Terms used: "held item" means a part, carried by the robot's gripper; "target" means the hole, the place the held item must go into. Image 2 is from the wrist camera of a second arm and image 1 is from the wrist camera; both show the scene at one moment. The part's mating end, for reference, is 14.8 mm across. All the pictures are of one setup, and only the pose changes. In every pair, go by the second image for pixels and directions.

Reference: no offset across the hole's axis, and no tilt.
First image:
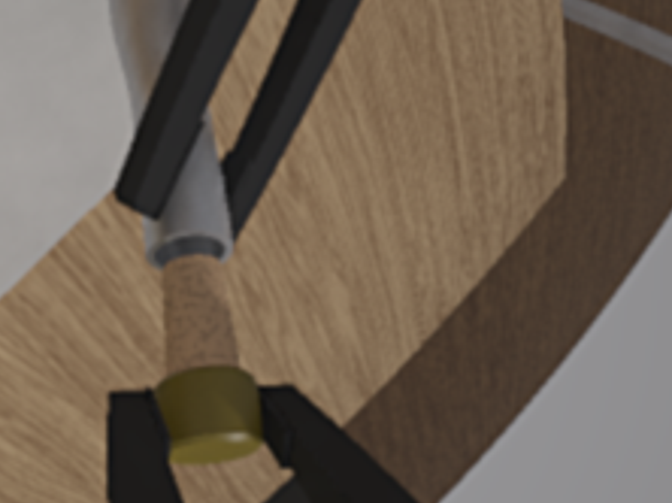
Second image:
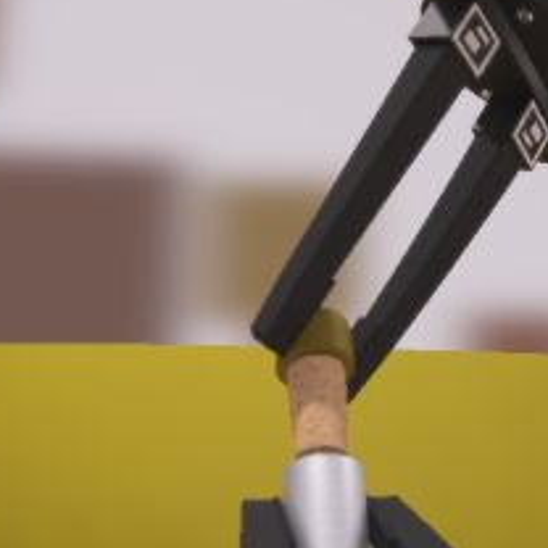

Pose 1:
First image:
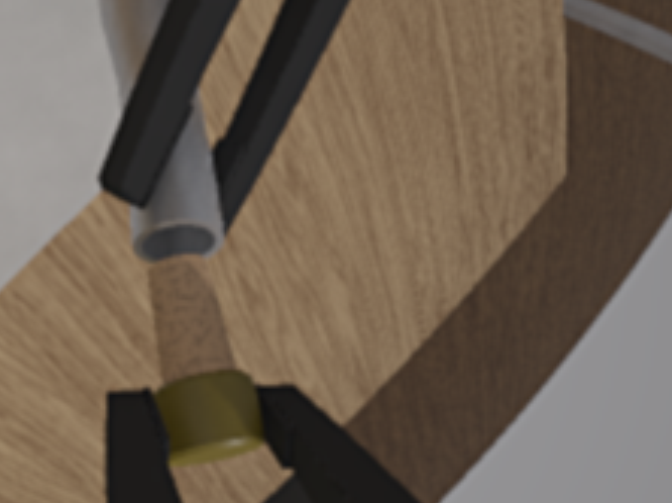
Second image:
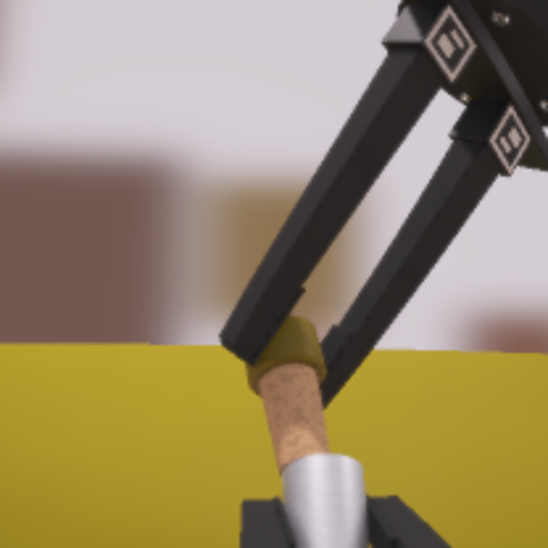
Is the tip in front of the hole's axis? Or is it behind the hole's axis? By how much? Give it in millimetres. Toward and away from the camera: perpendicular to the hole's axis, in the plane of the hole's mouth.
2 mm behind
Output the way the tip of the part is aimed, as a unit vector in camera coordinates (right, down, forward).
[0.08, 0.83, -0.56]

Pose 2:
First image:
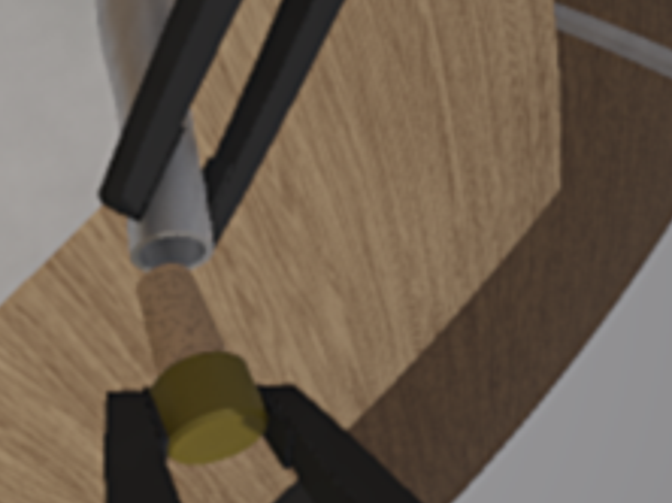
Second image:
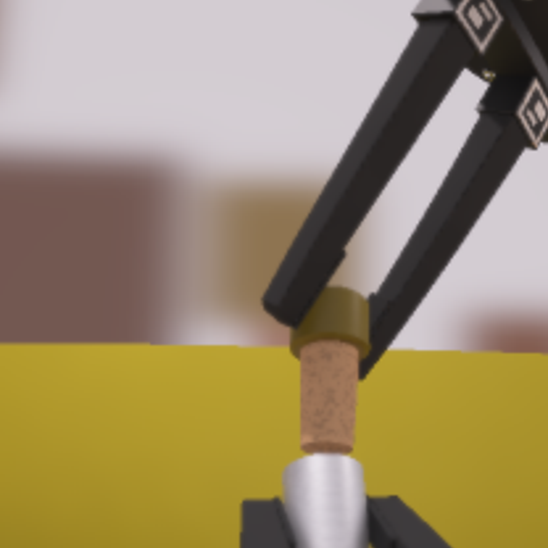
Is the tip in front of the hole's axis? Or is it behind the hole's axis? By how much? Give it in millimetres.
2 mm behind
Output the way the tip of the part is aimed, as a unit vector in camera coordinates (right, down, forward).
[-0.10, 0.93, -0.35]
